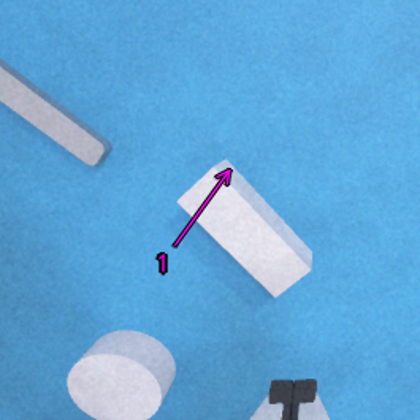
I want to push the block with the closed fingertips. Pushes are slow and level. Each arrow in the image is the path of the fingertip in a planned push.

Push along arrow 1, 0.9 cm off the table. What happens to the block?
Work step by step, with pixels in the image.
The push goes from [174, 245] to [229, 170].
In the image, it goes mostly up.
The center of mass is at [251, 229]. Projected to the push's height, it's at [252, 225].
The push's line passes left of the center of mass.
Pushing up, left of the center of mass, turns it clockwise.
Answer: It slides, and turns clockwise by about 40° (seen from above).
